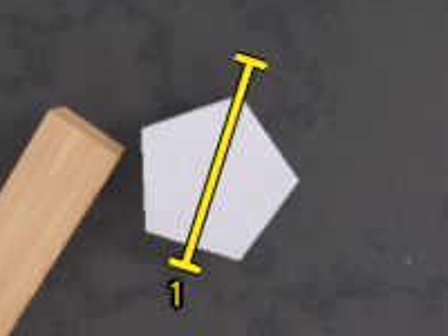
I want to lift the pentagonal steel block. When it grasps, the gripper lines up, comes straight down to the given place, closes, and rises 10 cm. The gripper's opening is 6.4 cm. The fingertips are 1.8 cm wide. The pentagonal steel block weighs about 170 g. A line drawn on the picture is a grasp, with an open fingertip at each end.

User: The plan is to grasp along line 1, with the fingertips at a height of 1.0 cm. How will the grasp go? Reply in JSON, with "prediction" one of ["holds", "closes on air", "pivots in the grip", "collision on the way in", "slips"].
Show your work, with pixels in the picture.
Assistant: Open fingertips: (185, 265) and (250, 61)
Way in: clear.
The fingers overlap it by 0.3 cm from their tips.
Width at the pads: 4.6 cm
Once gripped, the pads press on it head-on.
Weight: about 170 g
Center of mass: (213, 178), 0.1 cm horizontally from the middle of where it's gripped
The pads can hold that.
Answer: {"prediction": "holds"}
